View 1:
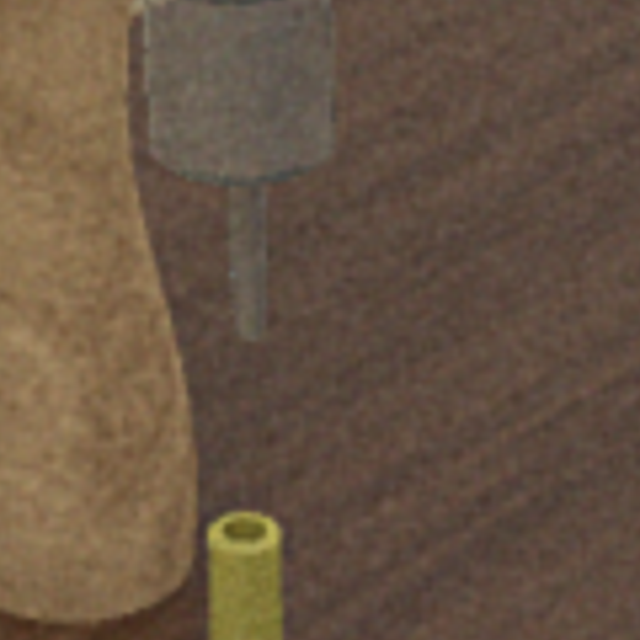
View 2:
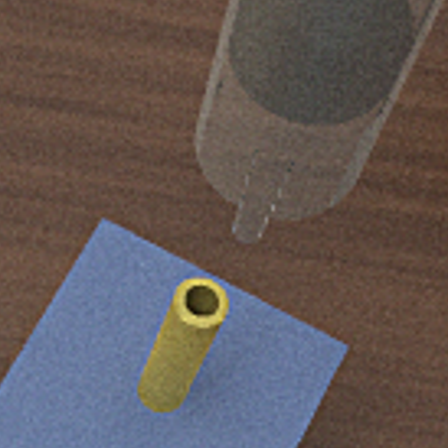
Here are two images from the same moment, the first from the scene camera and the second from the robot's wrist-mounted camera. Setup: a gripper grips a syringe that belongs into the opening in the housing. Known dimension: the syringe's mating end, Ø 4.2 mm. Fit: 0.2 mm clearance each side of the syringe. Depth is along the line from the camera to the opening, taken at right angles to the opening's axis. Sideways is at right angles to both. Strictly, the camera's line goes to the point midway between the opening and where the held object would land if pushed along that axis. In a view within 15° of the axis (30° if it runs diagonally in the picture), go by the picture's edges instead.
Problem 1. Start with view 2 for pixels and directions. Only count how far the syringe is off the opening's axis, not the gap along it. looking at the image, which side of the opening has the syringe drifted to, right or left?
right
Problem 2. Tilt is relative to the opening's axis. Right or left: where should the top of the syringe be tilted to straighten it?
right
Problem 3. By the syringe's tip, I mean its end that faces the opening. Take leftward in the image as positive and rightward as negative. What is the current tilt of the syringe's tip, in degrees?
-2°
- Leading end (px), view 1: (252, 330)
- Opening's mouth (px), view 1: (244, 530)
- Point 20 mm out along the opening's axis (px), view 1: (241, 351)
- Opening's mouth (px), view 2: (201, 301)
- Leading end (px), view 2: (247, 230)
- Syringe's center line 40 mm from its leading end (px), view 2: (316, 43)
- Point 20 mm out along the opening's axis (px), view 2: (231, 234)
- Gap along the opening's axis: 21.7 mm
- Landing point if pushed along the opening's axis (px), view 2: (213, 303)
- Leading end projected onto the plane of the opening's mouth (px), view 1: (255, 524)
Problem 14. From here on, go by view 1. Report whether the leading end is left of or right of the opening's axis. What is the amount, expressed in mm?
Right, 1.1 mm
